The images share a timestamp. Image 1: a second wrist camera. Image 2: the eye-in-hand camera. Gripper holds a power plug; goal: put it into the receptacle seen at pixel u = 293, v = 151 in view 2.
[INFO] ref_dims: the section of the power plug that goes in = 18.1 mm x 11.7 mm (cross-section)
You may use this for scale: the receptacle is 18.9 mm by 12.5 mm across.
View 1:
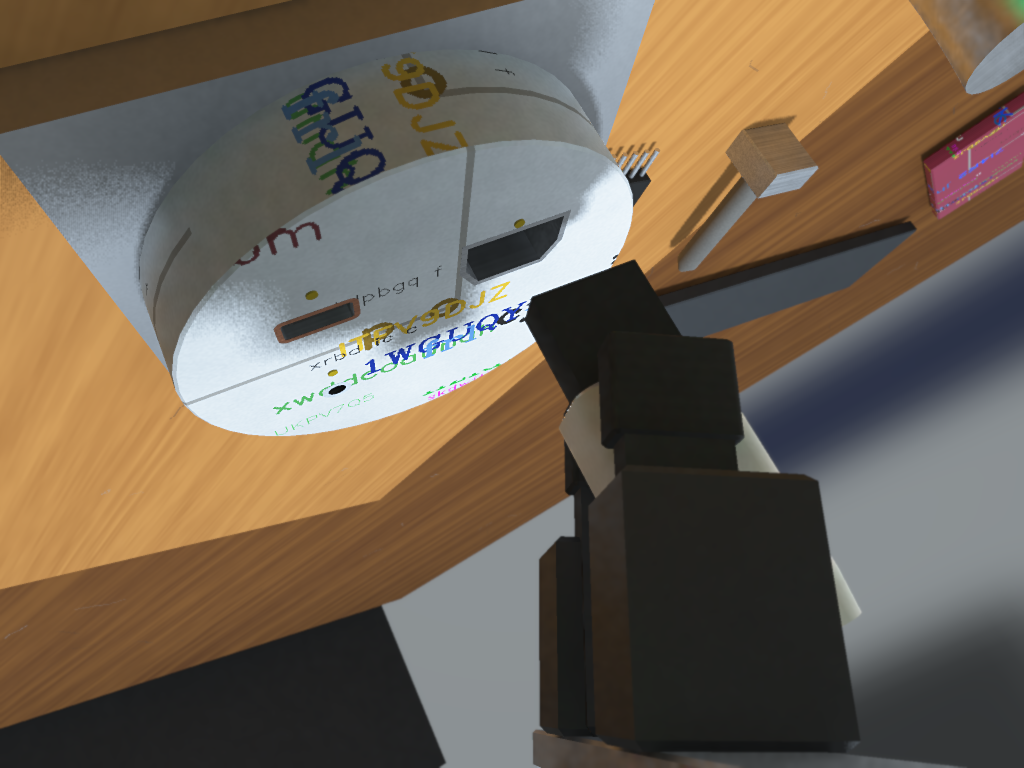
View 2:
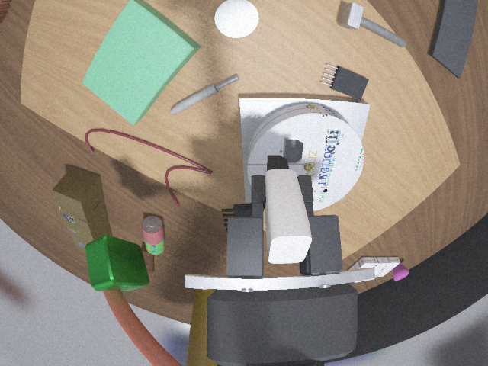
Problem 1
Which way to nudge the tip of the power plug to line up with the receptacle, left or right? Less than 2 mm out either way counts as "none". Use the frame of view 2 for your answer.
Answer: Right

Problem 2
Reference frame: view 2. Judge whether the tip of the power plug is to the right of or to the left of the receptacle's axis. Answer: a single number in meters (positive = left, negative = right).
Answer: 0.0135

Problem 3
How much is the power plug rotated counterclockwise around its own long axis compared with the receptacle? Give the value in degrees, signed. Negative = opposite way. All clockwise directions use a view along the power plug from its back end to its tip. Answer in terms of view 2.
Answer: -1
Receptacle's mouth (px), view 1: (512, 251)
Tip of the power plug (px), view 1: (575, 296)
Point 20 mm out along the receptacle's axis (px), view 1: (563, 342)
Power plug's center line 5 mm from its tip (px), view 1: (590, 322)
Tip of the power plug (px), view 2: (276, 167)
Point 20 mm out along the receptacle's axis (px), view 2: (299, 168)
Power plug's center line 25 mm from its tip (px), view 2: (281, 195)
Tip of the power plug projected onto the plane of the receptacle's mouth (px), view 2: (273, 151)
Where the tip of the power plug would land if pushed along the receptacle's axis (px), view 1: (522, 204)
